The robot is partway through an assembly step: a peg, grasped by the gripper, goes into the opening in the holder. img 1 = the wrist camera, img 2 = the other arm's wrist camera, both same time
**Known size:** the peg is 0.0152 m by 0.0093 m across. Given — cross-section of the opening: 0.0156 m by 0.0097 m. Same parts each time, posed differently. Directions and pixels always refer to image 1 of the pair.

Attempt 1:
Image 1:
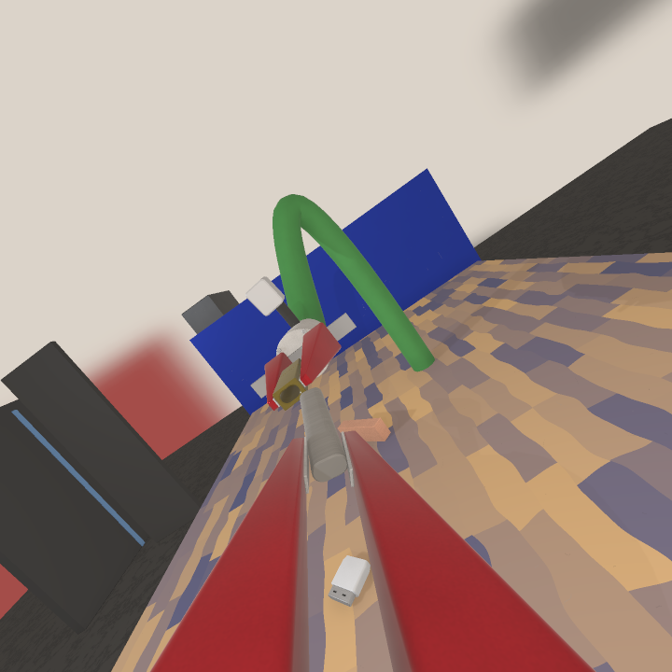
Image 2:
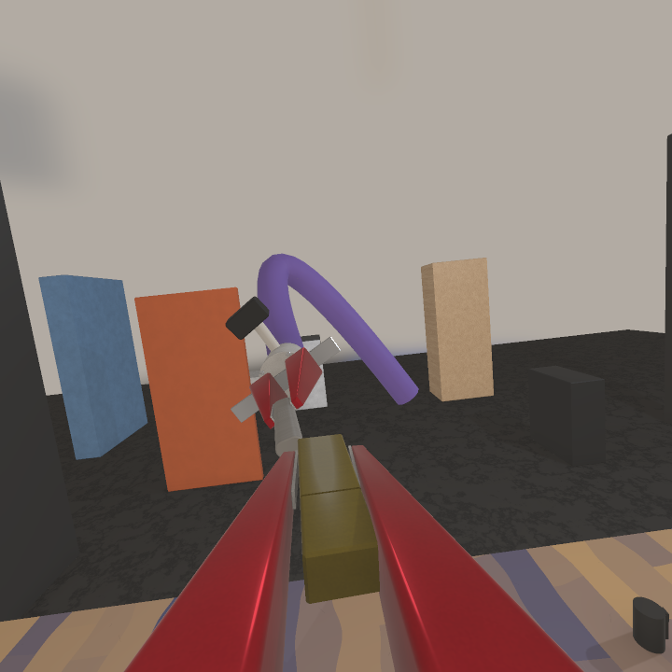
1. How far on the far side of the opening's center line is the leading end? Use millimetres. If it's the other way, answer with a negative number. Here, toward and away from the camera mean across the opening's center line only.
-7.0
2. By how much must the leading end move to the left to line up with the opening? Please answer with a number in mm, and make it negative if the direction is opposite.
14.2
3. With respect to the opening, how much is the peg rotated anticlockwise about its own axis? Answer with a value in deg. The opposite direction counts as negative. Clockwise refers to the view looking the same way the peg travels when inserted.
-16
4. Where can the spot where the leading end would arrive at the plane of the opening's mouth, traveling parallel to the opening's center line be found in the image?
(311, 387)

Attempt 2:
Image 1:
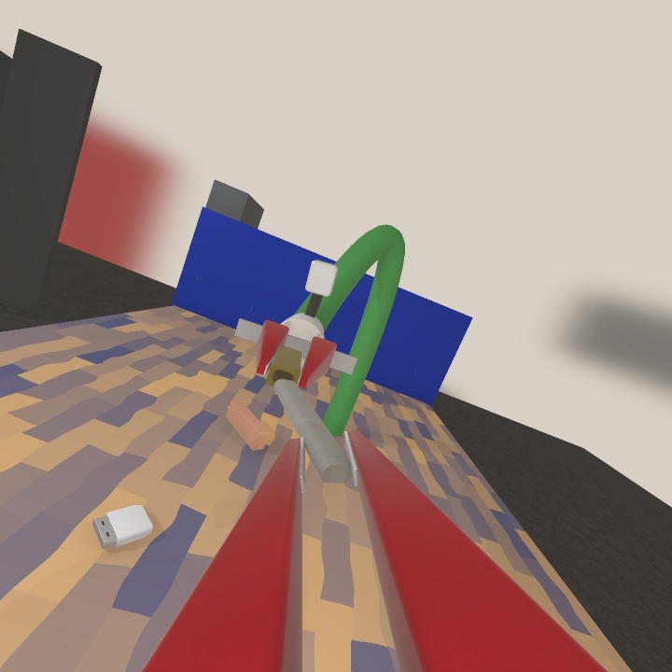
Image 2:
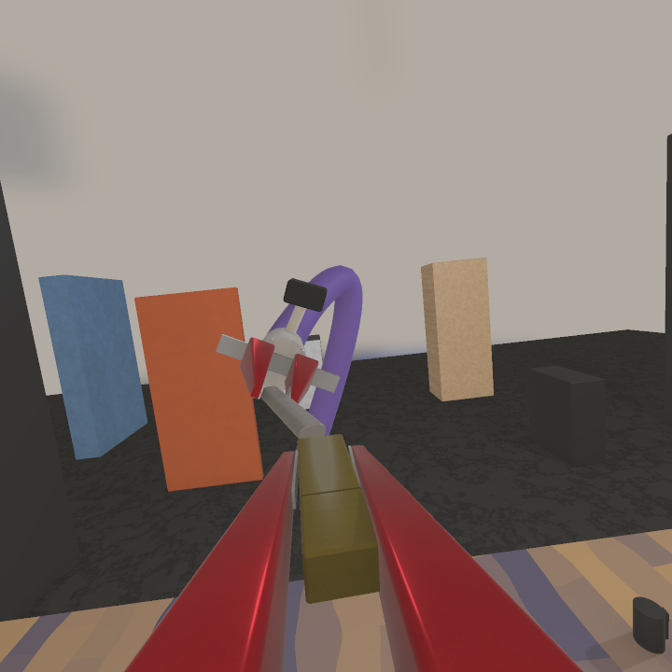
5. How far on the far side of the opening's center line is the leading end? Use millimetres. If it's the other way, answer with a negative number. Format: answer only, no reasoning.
-1.0
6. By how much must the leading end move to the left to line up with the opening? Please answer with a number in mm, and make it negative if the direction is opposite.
2.5
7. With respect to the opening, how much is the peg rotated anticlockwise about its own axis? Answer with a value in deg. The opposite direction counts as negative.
0
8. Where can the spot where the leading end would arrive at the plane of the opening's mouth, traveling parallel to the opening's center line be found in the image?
(286, 377)

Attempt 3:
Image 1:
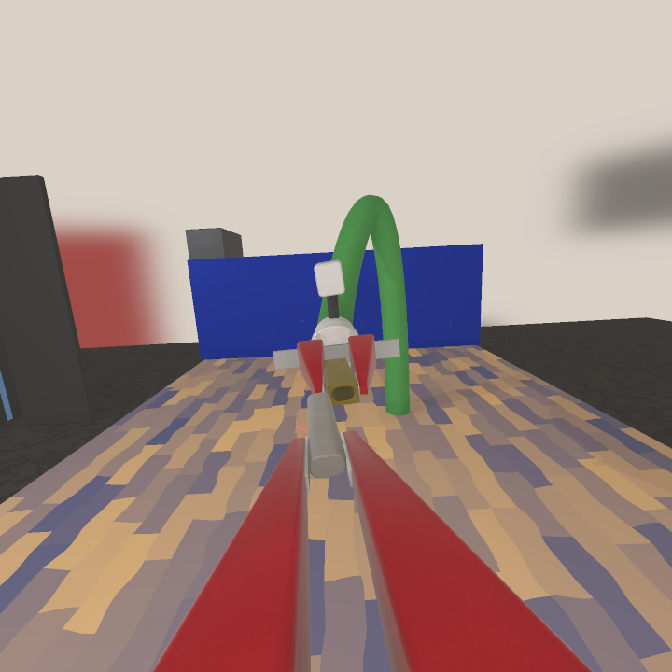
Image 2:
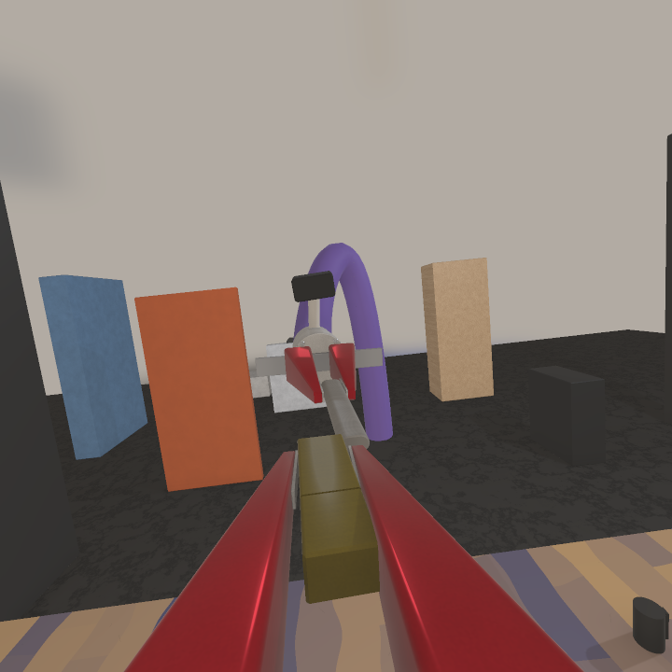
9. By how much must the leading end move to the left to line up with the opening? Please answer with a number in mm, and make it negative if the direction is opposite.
-16.7
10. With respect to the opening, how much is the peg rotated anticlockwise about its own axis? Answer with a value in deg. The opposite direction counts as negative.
0
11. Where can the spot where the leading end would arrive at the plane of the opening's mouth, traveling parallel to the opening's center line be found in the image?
(318, 397)

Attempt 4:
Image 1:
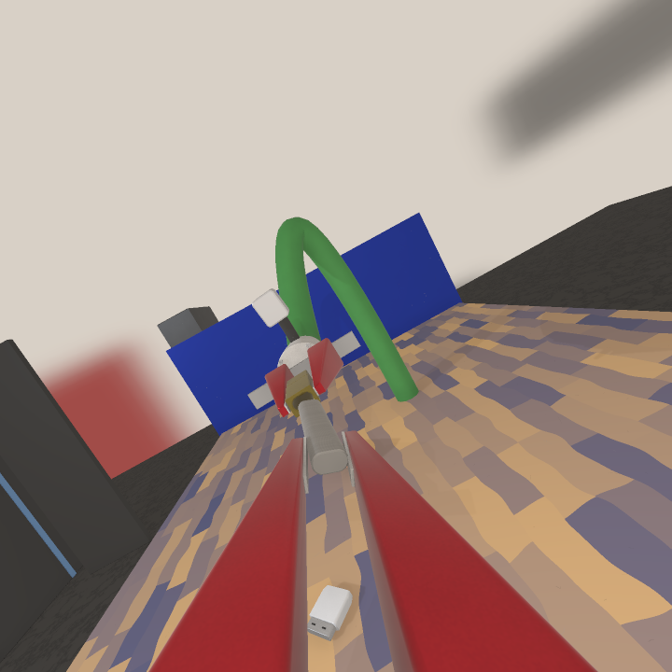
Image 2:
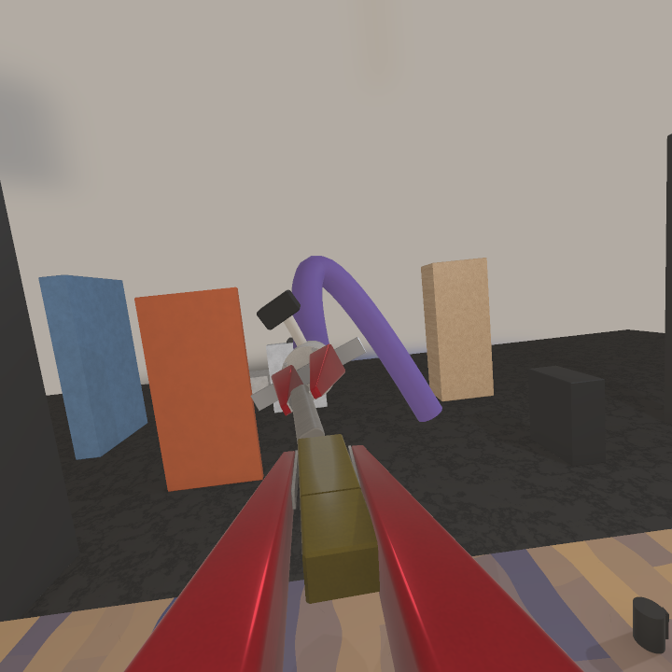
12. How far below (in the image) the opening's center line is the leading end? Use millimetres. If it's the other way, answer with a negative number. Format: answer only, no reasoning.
-0.6
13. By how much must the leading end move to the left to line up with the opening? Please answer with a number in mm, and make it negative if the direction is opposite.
3.8
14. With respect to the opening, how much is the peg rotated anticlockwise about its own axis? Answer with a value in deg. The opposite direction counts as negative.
-25
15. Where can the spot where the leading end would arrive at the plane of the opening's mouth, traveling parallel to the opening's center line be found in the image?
(308, 400)

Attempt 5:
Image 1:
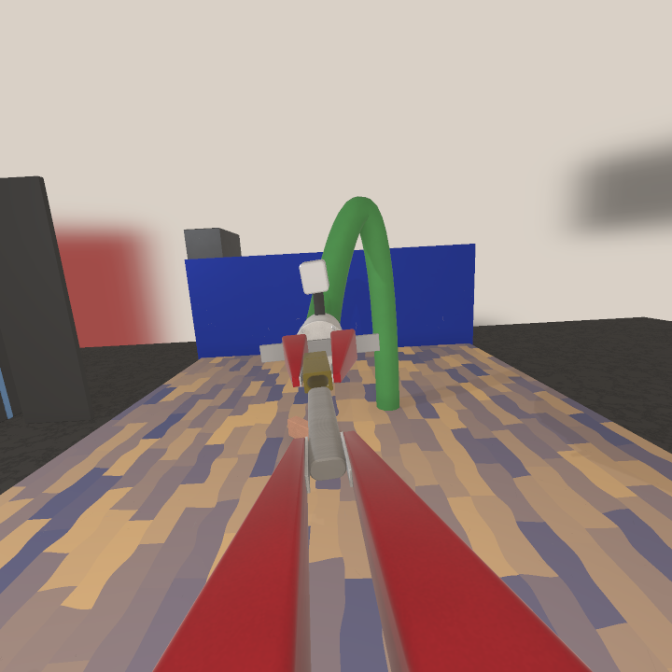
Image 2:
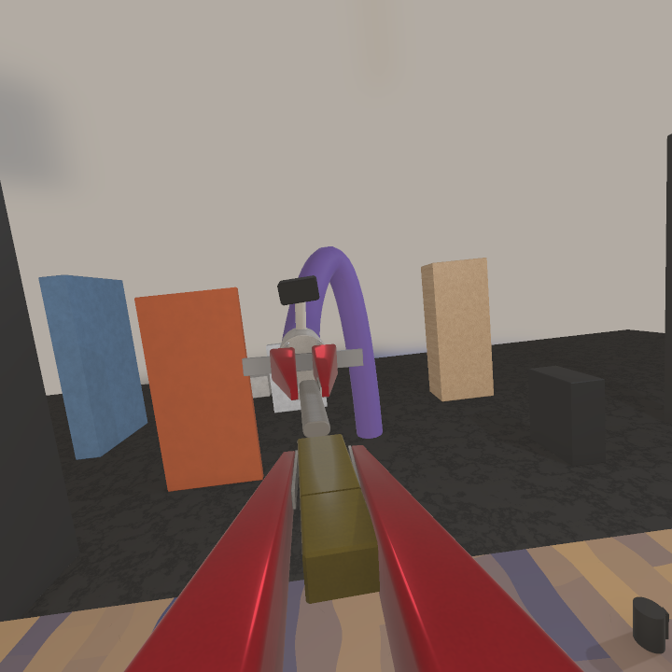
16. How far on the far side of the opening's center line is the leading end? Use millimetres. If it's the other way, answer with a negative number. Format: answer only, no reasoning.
0.0
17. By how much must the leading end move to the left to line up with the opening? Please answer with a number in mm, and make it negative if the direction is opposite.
0.0
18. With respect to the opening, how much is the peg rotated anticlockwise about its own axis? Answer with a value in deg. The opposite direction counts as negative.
0
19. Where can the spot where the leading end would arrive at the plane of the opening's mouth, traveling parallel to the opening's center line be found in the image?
(318, 382)
